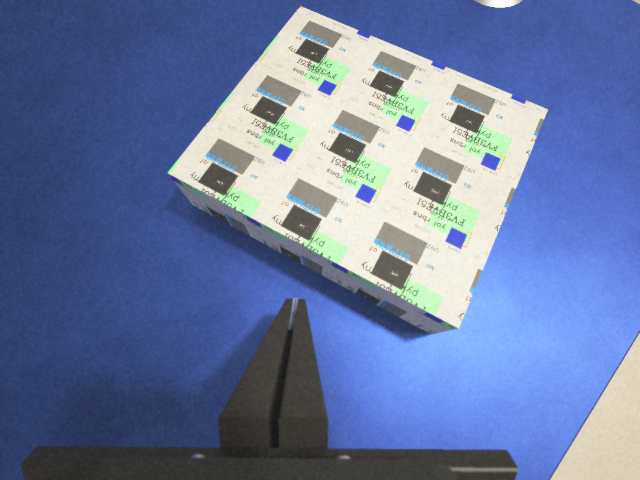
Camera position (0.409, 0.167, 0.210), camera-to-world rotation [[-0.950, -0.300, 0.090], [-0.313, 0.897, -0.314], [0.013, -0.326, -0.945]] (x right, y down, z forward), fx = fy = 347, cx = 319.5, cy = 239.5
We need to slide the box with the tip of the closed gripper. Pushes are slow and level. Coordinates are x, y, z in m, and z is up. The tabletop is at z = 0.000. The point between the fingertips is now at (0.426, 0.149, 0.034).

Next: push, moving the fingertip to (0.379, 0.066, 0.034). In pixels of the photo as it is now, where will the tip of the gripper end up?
(422, 196)

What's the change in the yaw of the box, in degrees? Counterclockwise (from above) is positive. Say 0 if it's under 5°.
26
